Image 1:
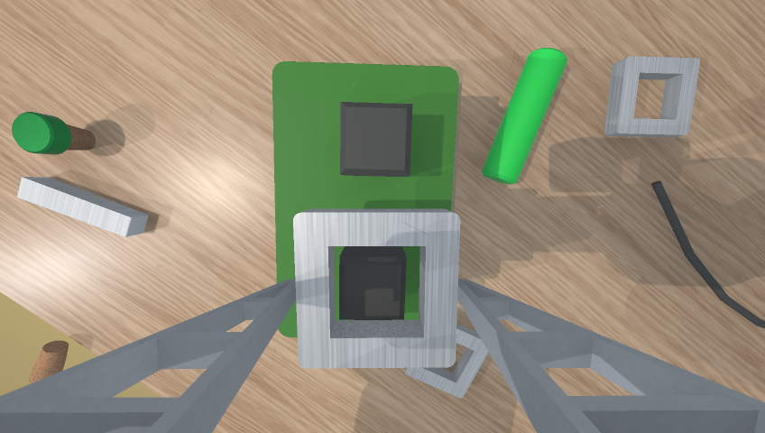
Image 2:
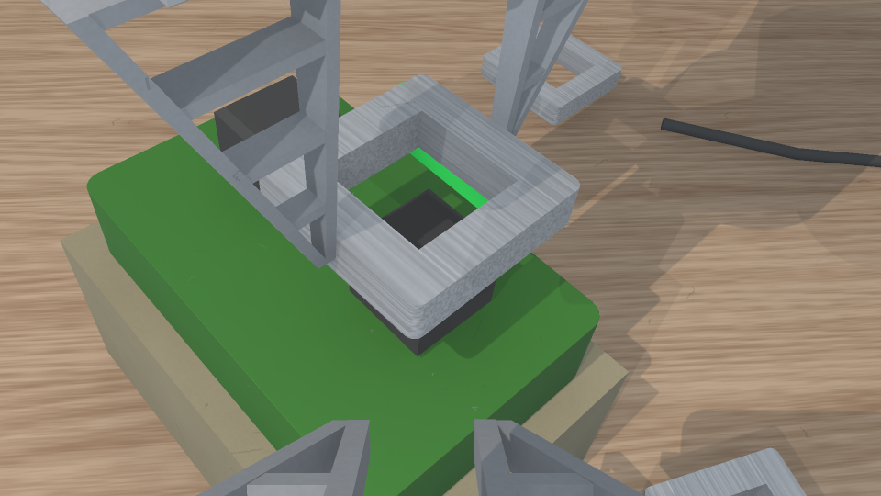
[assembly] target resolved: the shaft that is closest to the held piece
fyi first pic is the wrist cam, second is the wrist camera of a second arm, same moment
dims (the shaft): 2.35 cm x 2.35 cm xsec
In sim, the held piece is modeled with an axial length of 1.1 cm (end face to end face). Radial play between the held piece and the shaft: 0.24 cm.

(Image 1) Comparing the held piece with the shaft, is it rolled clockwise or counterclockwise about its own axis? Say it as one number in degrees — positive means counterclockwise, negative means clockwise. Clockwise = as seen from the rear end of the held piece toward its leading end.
1
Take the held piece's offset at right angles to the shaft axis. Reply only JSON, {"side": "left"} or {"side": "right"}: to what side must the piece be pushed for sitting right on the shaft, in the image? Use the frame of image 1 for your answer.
{"side": "left"}
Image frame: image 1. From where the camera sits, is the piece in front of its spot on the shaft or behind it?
in front
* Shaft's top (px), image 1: (372, 291)
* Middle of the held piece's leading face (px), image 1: (377, 280)
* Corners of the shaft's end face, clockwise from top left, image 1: (344, 263), (401, 265), (399, 318), (343, 317)
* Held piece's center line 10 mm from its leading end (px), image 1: (377, 291)
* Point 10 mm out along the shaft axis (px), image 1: (371, 304)
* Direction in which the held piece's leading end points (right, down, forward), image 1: [-0.01, -0.12, 0.99]
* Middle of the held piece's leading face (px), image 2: (417, 211)
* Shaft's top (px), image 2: (427, 237)
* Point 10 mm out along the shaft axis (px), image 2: (430, 205)
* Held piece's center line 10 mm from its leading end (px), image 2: (420, 177)
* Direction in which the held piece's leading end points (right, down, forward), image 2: [-0.08, 0.65, 0.75]
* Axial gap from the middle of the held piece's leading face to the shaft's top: 2.8 mm
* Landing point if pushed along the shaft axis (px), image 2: (416, 219)
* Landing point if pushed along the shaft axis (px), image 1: (377, 277)
